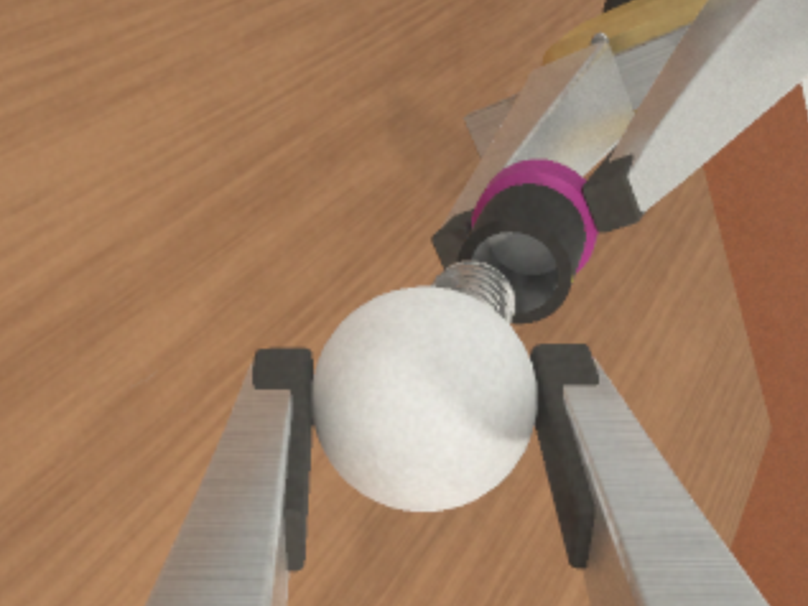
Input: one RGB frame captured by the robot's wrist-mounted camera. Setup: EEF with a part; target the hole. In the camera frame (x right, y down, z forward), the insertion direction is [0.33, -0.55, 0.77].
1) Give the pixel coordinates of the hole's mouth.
[513, 273]
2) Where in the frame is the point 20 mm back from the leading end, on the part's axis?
[443, 358]
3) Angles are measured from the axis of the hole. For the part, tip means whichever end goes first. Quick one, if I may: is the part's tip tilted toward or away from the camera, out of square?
Away
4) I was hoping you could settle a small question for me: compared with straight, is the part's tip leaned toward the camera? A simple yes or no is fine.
No
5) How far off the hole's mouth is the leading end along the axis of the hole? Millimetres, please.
9 mm
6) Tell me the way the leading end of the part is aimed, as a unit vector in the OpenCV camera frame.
[0.32, -0.51, 0.80]
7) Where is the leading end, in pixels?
[473, 298]
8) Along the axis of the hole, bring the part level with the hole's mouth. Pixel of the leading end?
[485, 274]
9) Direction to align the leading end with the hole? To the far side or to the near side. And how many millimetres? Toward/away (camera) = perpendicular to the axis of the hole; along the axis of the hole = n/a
2 mm to the near side
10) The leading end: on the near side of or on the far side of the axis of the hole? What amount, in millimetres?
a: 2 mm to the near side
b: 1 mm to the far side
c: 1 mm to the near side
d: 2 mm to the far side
d
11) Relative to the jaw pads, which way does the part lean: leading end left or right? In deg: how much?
18° right
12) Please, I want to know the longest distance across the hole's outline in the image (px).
89
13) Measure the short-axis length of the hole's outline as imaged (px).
79
